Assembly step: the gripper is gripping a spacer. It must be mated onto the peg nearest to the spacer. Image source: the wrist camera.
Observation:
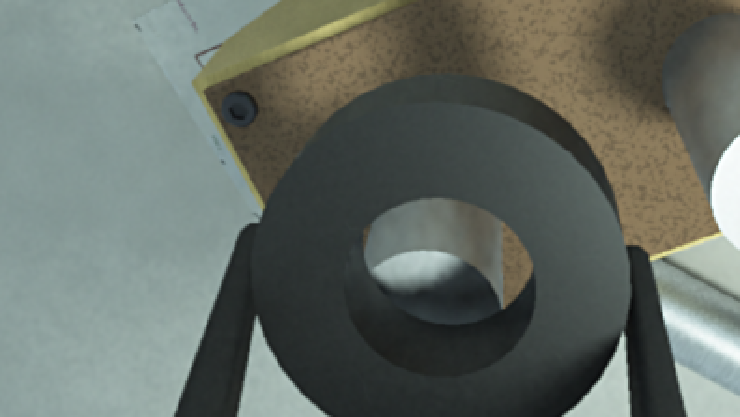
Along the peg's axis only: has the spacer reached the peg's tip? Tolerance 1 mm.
No
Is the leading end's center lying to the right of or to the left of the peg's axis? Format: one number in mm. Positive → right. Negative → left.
2.3
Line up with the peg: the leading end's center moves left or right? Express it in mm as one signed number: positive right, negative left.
-2.3
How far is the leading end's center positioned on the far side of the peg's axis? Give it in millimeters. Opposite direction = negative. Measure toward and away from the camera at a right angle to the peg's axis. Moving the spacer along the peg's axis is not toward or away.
-16.1
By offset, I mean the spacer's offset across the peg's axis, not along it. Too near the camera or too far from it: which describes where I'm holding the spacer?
Too near the camera.
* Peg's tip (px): (427, 319)
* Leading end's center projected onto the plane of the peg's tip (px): (451, 227)
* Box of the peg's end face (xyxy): [351, 251, 502, 382]
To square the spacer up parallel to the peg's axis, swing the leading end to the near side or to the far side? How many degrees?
Near side, 5 deg
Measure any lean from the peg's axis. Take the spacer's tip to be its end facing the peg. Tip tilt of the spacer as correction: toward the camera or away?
As correction, the tip should be tilted 5° toward the camera.
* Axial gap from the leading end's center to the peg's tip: 6.1 mm
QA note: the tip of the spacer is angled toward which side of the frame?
Right
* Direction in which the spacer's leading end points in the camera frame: [0.03, -0.42, 0.91]
